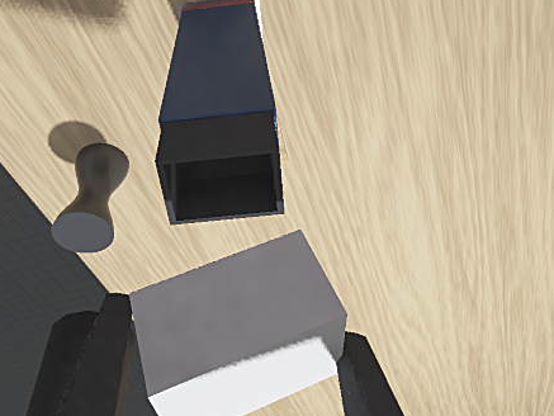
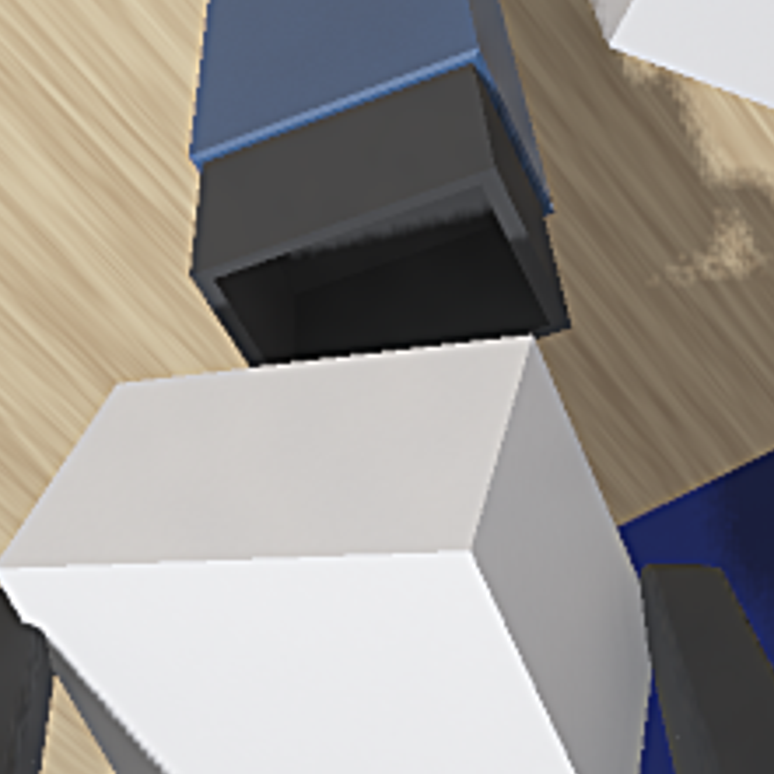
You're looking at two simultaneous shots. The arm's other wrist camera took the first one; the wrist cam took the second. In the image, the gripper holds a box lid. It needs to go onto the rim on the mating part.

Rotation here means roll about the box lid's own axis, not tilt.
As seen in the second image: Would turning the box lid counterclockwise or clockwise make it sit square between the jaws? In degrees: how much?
Clockwise, 22 deg
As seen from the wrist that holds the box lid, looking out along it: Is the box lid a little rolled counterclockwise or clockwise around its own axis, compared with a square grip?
Counterclockwise
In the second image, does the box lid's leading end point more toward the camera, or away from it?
Away
